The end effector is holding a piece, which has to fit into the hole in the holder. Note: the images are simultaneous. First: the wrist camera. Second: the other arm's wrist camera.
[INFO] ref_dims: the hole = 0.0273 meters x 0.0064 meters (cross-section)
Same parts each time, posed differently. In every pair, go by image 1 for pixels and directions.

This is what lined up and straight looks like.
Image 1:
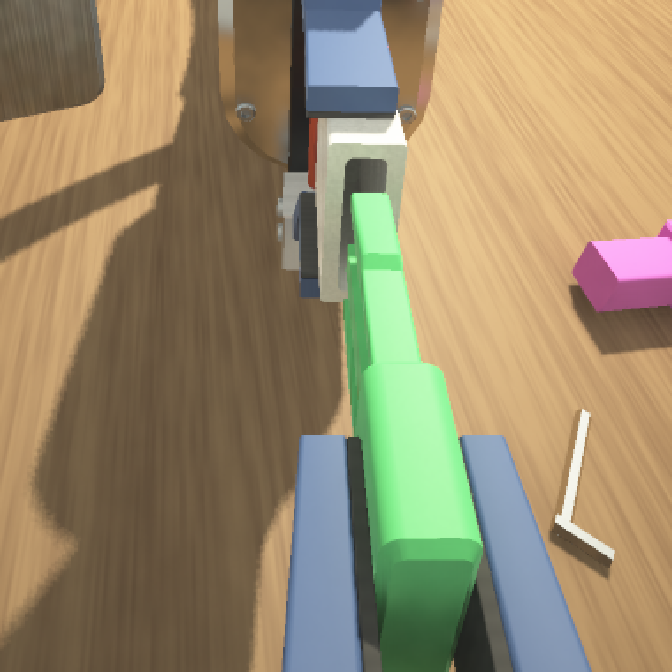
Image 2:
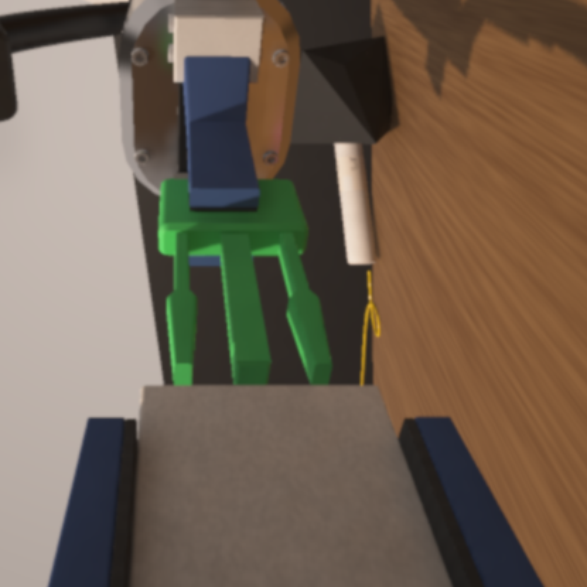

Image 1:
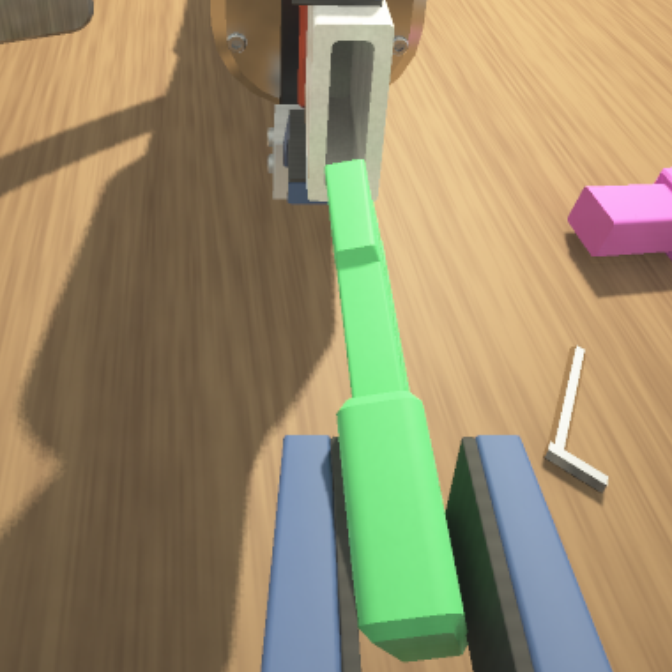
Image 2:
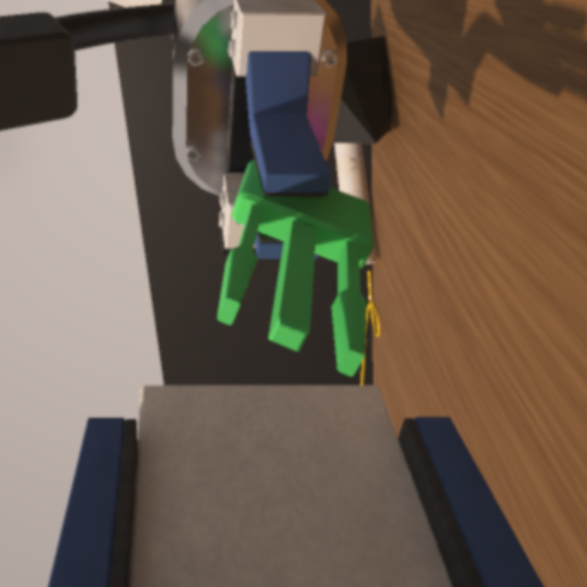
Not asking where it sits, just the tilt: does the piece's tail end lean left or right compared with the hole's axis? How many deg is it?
Right, 1°
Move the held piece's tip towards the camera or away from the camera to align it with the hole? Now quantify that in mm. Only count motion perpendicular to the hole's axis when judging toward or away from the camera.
Towards, 6.9 mm
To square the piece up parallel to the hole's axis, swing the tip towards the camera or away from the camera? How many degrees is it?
Away, 17°
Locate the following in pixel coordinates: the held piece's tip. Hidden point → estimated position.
[356, 210]
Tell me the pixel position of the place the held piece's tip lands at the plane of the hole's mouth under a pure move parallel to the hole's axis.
[349, 155]
